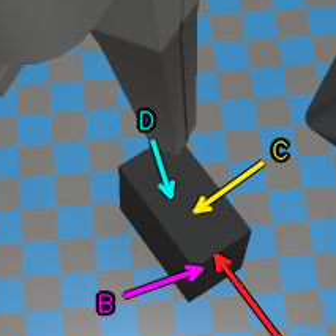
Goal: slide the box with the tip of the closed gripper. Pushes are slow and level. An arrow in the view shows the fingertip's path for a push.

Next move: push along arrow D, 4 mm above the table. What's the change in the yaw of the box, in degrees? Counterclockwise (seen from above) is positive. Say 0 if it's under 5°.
0
